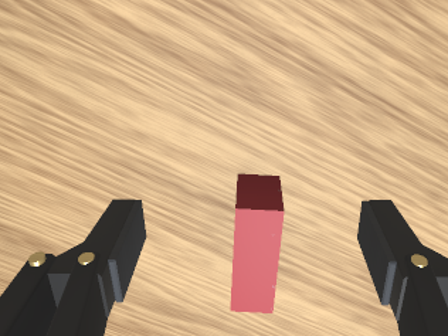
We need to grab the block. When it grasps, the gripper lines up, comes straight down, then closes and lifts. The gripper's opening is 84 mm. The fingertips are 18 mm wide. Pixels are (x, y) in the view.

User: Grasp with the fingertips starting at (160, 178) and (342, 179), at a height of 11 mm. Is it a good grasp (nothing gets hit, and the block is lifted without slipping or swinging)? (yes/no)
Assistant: yes
